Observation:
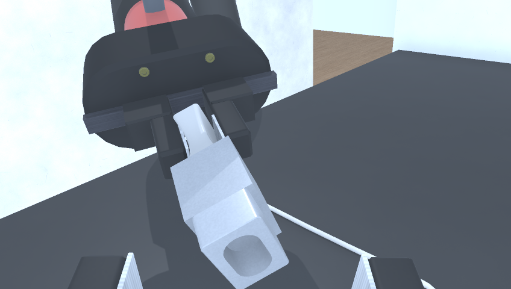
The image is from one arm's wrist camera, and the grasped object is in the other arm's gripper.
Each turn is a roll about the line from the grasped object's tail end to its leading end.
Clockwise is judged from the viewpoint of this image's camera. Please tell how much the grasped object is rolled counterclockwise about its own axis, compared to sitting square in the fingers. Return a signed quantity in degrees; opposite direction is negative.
18
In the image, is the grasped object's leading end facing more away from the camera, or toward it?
toward
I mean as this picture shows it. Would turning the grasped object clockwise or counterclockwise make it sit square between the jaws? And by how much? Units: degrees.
clockwise, 18°
